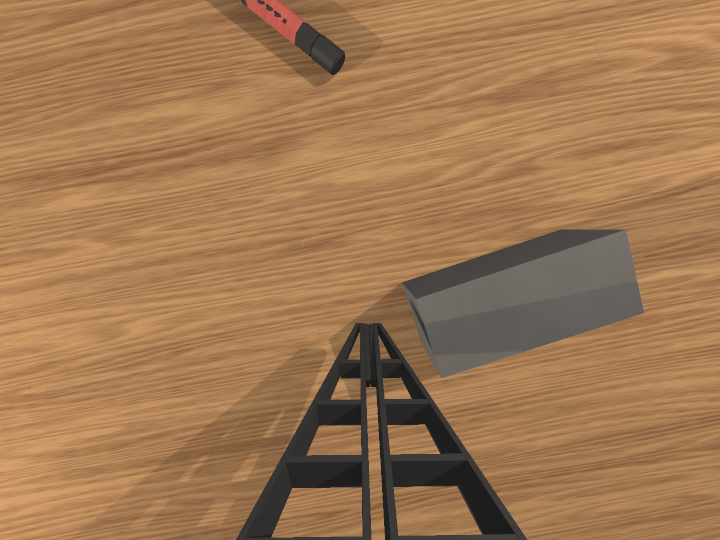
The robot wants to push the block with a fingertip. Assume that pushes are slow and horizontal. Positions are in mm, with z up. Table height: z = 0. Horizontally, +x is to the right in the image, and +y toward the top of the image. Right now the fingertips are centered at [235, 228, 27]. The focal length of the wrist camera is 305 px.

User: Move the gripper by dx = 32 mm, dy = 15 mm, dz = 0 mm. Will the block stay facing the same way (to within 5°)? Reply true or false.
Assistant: false

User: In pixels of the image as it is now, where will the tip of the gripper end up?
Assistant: [441, 292]

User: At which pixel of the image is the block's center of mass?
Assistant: [507, 295]

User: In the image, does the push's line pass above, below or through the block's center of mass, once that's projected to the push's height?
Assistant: Above it
